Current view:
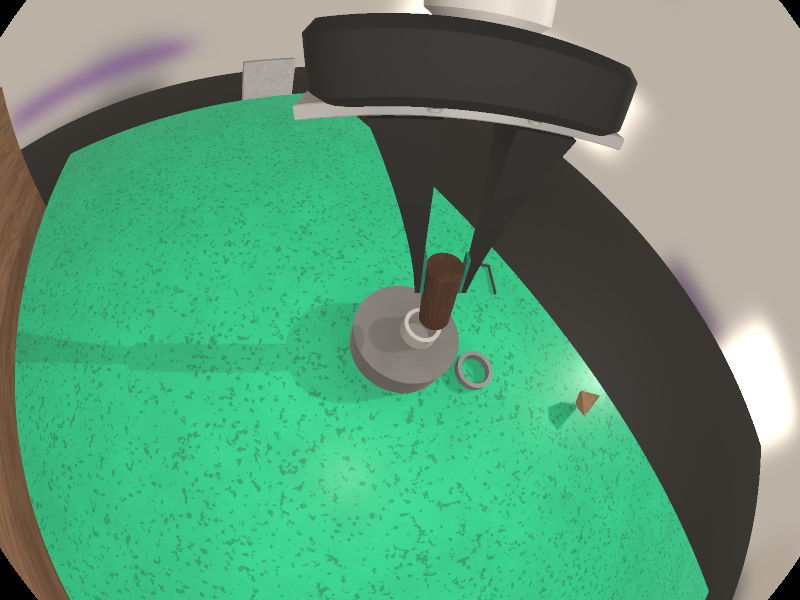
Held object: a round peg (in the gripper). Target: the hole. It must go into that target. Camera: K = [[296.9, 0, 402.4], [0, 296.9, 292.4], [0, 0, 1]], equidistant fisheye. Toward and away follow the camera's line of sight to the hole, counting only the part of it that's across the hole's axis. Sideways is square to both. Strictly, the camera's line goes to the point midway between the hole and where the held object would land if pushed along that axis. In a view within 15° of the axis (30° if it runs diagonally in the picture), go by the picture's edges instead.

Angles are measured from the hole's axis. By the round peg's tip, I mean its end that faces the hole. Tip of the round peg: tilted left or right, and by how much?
Right by 12°
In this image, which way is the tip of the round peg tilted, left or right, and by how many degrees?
Right, 12 degrees
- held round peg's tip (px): (434, 316)
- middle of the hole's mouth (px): (423, 324)
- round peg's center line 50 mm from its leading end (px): (444, 271)
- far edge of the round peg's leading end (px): (441, 305)
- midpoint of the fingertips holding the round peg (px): (439, 289)
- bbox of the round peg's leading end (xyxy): [418, 304, 449, 330]
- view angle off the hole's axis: 35°
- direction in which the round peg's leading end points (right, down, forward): [-0.03, 0.59, 0.81]
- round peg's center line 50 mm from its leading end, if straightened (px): (464, 273)
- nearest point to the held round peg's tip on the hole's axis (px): (429, 315)
